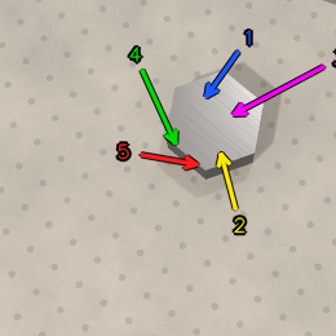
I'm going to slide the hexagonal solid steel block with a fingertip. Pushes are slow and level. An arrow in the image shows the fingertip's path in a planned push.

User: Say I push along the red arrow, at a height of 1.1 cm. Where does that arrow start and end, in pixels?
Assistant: From [141, 154] to [196, 164]

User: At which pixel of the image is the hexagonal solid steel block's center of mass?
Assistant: [214, 126]

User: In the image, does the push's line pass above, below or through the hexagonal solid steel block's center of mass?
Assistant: Below it

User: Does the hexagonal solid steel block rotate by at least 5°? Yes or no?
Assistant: Yes
